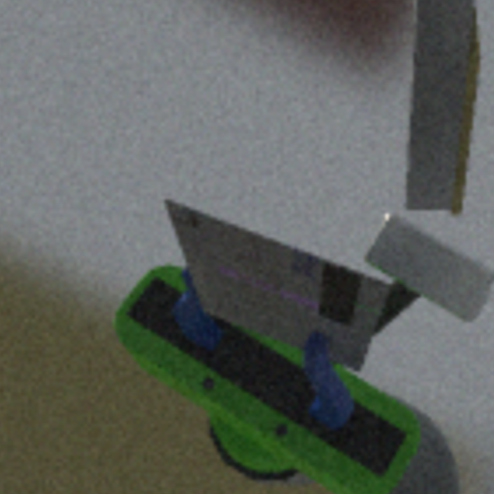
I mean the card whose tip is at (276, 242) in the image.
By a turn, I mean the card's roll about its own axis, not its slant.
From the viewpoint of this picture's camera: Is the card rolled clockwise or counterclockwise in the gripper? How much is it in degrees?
11° counterclockwise
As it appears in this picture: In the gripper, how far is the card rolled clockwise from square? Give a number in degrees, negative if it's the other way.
-11
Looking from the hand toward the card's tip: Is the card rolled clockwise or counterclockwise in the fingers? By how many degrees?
11° clockwise
